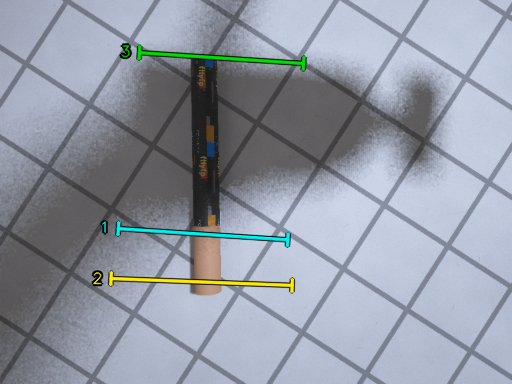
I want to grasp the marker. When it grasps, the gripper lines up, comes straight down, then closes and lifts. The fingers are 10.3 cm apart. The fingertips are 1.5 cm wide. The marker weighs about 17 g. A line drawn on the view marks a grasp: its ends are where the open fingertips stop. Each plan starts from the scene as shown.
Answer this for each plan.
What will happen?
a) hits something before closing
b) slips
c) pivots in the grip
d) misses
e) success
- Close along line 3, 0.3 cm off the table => e
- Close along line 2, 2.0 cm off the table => d
